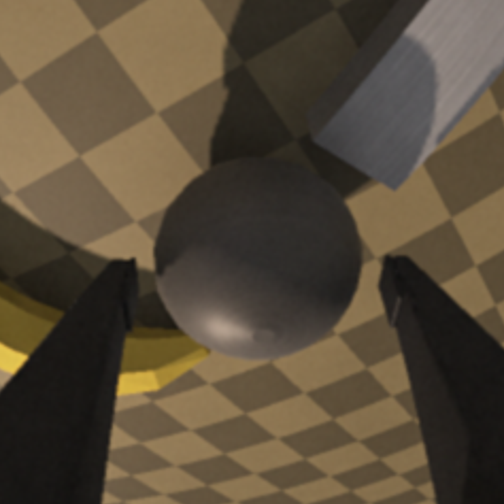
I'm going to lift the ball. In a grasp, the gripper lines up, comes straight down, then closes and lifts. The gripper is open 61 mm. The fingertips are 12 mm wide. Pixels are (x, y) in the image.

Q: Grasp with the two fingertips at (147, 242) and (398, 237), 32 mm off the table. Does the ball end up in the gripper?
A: Yes
